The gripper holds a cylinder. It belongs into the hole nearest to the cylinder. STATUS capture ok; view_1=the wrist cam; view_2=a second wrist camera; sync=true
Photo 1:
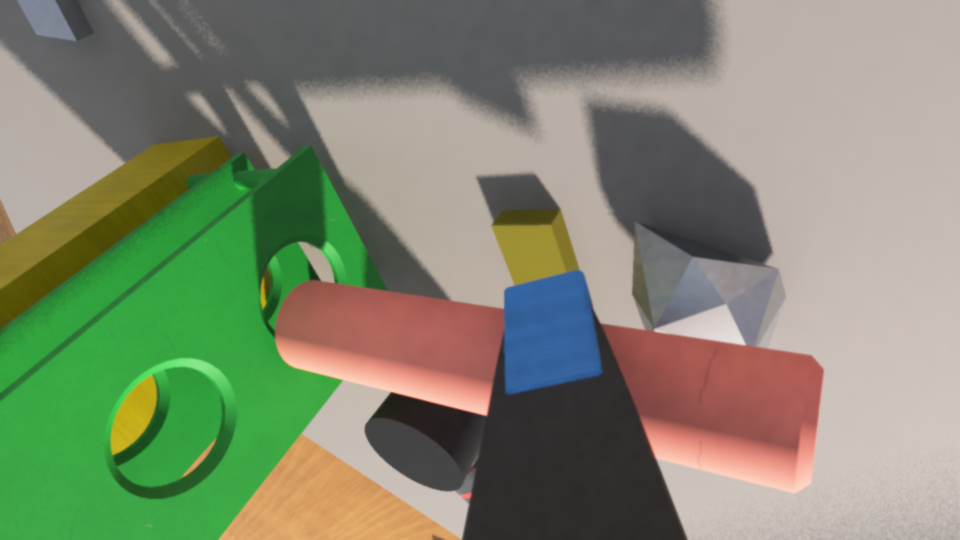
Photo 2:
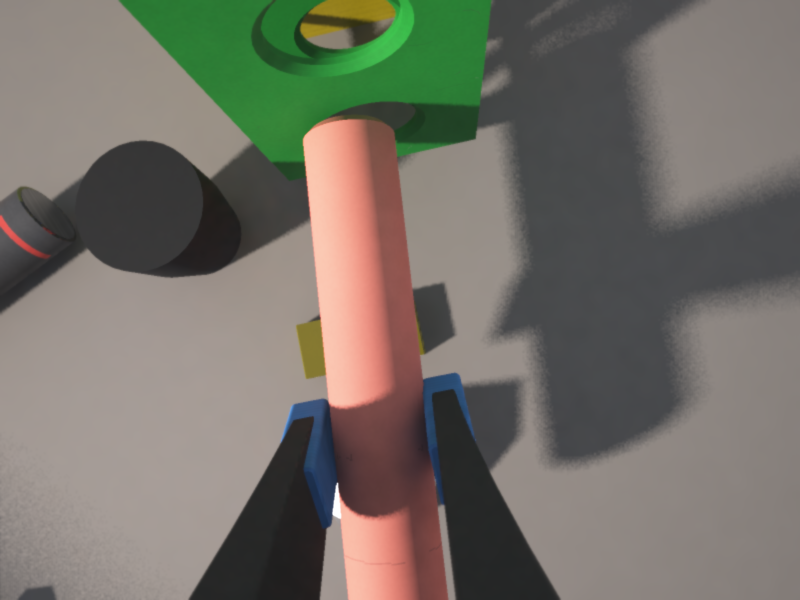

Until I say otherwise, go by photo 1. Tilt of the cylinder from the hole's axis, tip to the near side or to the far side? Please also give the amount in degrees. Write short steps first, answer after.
Tip at (304, 323)
50 mm back along its center line: (476, 357)
If it were straight, that would be at (470, 343)
The difference has a component of 8.1 px to the far side
At about 2.63 px/mm, that's 8.1 / 2.63 = 3.1 mm
Its back end leans asin(3.1 / 50) = 4° that way, so its tip points to the near side
Answer: near side, 4 degrees

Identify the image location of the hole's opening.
(306, 291)

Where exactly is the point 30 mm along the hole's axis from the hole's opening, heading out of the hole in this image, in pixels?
(396, 299)

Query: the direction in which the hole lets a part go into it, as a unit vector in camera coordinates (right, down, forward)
[-0.84, -0.04, 0.54]

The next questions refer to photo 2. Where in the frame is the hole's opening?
(369, 129)

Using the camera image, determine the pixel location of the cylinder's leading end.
(348, 130)

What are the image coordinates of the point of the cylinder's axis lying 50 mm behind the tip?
(370, 336)

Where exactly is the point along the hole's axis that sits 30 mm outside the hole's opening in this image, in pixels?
(392, 243)

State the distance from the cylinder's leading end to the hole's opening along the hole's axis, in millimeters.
2.0 mm

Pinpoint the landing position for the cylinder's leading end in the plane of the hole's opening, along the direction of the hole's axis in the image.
(346, 123)

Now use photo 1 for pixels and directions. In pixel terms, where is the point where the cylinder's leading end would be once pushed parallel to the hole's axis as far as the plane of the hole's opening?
(298, 322)

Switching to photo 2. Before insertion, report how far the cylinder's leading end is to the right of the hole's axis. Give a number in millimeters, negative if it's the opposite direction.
-5.2

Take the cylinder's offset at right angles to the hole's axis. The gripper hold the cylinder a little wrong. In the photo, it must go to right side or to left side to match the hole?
Right side
